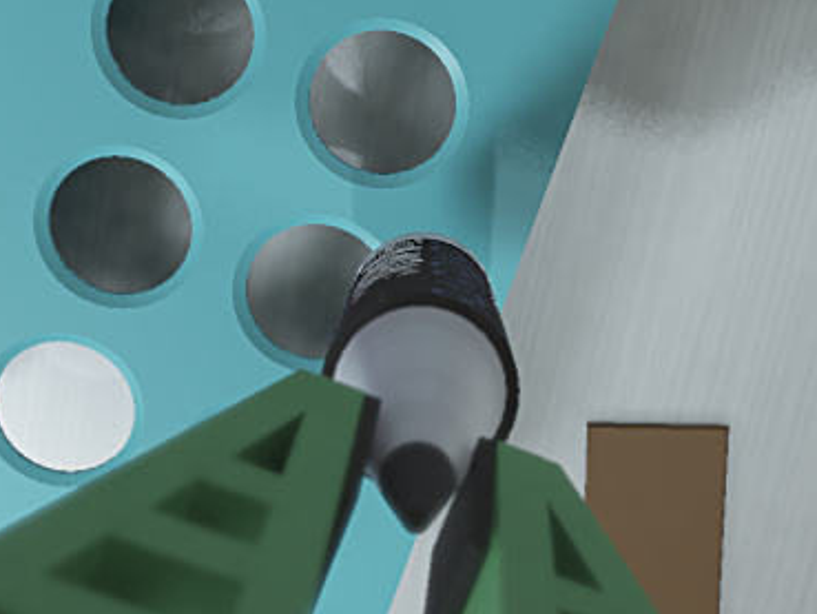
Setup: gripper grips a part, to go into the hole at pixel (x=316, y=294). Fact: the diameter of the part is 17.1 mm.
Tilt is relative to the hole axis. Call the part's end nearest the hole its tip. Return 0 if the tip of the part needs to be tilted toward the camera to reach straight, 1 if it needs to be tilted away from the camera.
0
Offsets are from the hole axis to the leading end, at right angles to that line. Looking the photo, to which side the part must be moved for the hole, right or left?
Left
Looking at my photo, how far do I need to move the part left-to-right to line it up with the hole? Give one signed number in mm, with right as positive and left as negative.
-12.7 mm
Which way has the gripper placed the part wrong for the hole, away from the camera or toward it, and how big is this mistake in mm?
Toward the camera, 7.0 mm.
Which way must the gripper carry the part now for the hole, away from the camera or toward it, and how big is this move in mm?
Away from the camera, 7.0 mm.
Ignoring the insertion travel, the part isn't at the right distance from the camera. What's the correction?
Move it farther from the camera.
